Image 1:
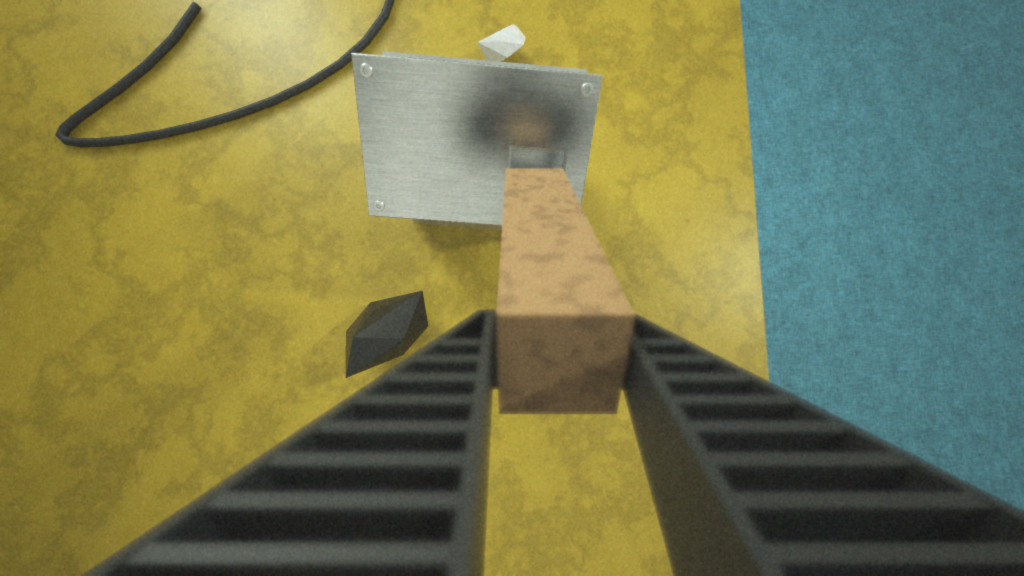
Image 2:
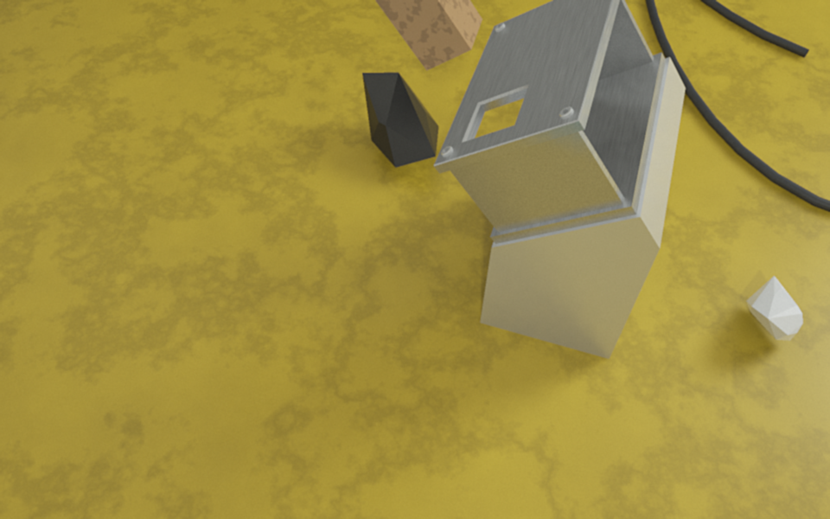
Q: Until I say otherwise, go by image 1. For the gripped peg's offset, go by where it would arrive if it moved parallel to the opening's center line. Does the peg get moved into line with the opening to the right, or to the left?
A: right
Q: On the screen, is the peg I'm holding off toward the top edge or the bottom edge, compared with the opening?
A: top
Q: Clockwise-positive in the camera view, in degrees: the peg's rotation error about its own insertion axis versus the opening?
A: -4°
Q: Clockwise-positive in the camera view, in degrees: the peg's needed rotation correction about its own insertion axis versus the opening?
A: 4°
